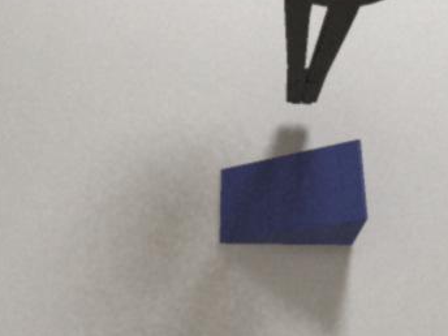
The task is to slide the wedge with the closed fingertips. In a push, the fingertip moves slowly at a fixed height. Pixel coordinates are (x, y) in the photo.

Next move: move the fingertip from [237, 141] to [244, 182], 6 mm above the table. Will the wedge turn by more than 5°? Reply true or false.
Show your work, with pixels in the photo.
In the photo, it goes mostly down.
The center of mass is at [306, 197]. Projected to the push's height, it's at [304, 203].
The push's line passes left of the center of mass.
Pushing down, left of the center of mass, turns it counterclockwise.
Answer: true
